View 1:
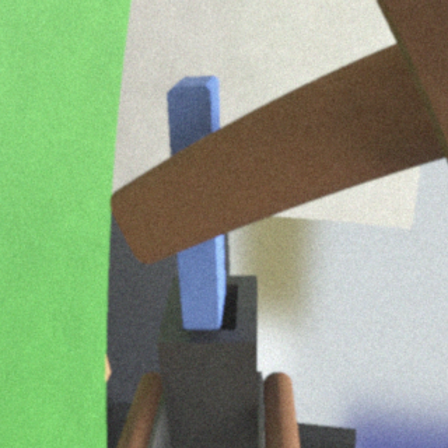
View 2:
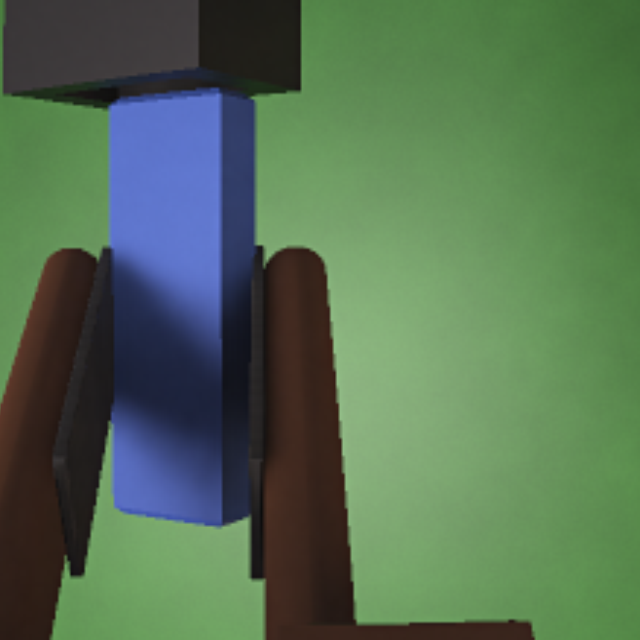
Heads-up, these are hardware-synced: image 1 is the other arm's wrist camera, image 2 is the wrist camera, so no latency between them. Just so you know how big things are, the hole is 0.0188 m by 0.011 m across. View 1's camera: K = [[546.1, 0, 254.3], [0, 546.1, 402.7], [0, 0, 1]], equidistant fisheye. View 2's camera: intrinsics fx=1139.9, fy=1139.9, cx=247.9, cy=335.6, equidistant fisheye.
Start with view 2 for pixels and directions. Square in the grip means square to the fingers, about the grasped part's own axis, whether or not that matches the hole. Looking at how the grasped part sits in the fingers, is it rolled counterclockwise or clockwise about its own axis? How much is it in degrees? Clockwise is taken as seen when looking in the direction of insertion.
31° counterclockwise
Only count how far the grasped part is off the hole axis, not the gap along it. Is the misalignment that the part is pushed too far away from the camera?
No
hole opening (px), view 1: (211, 305)
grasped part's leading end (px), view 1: (205, 312)
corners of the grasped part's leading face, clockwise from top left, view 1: (196, 296), (220, 296), (215, 329), (188, 329)
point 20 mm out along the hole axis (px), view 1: (206, 217)
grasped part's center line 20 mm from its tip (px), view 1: (200, 221)
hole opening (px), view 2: (150, 91)
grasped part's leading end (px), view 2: (181, 95)
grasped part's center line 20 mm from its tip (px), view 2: (182, 276)
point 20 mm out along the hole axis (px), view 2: (151, 270)
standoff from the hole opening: 0.7 mm
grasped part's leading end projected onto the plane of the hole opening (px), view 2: (181, 89)
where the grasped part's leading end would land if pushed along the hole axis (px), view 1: (205, 314)
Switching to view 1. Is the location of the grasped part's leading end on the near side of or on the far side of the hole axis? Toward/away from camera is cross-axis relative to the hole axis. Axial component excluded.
near side
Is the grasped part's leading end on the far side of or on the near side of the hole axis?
near side
